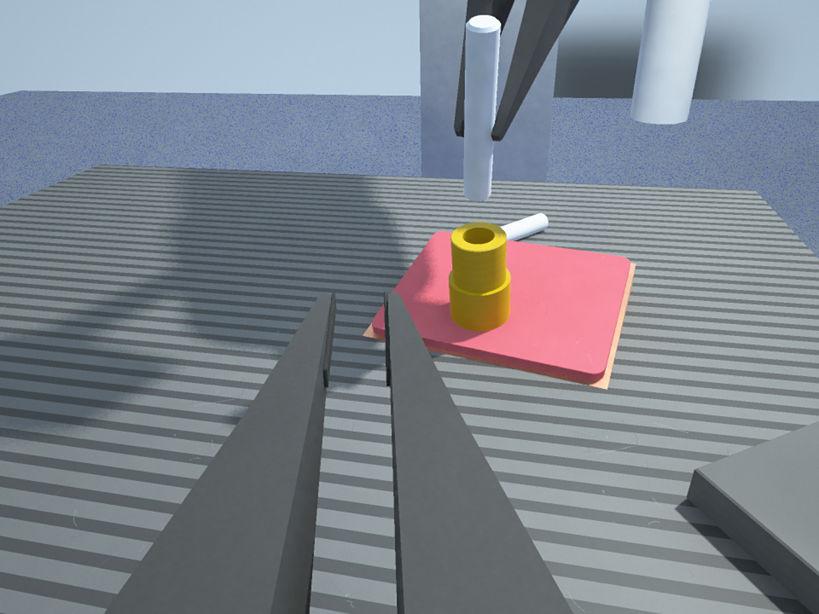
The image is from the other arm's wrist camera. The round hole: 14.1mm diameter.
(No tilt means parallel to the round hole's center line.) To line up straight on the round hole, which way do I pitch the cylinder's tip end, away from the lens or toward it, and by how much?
Toward the lens, 11°
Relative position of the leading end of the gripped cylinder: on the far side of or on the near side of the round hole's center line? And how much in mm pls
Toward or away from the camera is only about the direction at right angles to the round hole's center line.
0.7 mm to the near side
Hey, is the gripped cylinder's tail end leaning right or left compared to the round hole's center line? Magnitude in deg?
3° right
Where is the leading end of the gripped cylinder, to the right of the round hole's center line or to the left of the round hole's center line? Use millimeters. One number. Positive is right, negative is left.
-0.3
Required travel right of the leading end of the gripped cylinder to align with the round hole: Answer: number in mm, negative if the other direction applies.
+0.3
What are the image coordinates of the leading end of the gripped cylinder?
(477, 194)
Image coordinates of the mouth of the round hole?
(478, 235)
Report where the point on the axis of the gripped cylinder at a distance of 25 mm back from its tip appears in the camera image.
(478, 143)
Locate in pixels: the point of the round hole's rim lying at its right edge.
(494, 235)
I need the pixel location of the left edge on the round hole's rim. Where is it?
(462, 236)
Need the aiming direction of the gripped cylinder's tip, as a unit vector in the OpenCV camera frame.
[0.06, 0.65, 0.76]
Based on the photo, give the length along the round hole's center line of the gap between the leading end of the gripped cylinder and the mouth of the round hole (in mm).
20.4
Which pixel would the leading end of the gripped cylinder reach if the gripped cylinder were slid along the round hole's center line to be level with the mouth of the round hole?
(477, 236)
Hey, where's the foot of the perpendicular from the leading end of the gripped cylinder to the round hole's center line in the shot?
(477, 193)
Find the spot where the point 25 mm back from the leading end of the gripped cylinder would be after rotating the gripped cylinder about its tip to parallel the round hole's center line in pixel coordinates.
(475, 137)
